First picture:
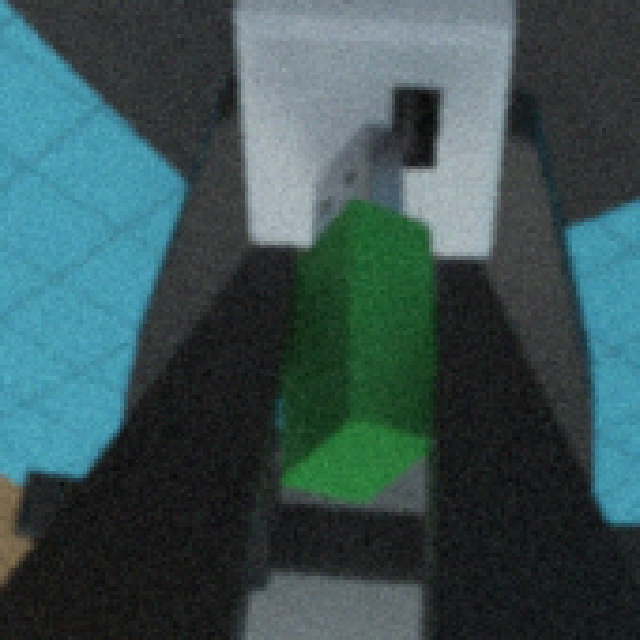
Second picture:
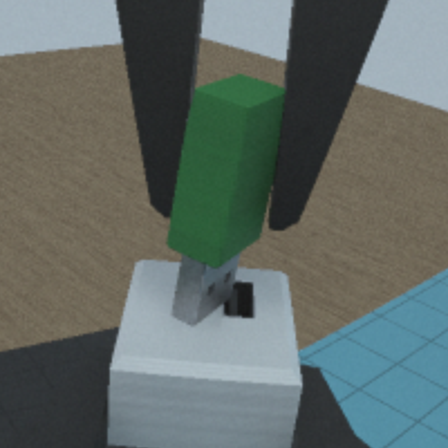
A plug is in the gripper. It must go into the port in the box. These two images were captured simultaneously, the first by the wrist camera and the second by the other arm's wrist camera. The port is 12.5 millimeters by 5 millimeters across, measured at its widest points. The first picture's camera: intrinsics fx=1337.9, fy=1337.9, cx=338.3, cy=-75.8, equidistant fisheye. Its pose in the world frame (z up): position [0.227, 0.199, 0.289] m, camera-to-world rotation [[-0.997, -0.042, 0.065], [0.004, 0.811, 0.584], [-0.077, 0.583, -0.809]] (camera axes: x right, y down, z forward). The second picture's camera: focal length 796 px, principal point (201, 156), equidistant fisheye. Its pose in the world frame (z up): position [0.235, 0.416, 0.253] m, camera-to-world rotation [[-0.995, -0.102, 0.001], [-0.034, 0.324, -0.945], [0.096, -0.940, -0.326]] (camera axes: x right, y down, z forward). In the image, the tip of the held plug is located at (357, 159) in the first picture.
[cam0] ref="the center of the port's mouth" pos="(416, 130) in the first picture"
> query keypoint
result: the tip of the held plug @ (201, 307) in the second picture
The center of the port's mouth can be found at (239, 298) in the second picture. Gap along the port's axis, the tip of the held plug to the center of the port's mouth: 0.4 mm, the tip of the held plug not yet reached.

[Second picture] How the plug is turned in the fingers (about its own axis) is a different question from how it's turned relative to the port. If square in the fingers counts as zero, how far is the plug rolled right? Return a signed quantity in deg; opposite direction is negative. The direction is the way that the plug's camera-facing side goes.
-26

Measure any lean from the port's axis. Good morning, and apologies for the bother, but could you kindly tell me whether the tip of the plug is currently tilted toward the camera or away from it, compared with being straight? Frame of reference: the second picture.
Away

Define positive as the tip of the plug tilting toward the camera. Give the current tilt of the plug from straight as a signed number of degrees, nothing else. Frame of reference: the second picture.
-3
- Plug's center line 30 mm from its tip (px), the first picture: (358, 396)

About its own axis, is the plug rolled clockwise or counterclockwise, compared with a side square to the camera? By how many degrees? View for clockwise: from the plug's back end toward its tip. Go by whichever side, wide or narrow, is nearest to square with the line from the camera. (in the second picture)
Clockwise, 25°

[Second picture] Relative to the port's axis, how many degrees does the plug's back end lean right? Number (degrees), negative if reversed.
5

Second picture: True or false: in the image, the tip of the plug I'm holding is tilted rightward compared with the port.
False
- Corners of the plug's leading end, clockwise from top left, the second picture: (170, 316), (208, 288), (231, 298), (193, 327)
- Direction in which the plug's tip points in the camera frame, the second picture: [-0.16, 0.91, 0.37]
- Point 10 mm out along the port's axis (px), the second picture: (245, 245)

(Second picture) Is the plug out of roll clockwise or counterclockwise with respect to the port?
Clockwise

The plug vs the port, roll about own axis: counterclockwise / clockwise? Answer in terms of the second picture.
Clockwise
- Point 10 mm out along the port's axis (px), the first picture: (411, 199)
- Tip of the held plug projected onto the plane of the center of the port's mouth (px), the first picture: (357, 156)
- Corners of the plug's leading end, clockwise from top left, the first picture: (366, 119), (403, 132), (348, 196), (312, 183)
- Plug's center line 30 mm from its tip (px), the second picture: (235, 136)
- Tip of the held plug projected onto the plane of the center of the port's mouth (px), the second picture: (201, 309)
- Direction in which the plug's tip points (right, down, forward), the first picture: [0.01, -0.62, 0.78]

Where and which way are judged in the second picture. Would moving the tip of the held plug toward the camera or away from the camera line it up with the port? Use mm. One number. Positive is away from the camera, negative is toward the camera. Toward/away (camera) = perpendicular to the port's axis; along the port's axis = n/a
5

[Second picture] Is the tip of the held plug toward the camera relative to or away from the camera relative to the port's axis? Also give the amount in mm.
Toward, 5 mm

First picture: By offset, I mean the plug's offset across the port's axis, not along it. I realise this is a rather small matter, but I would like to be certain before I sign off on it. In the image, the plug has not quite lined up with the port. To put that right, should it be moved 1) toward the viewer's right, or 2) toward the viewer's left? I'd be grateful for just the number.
1
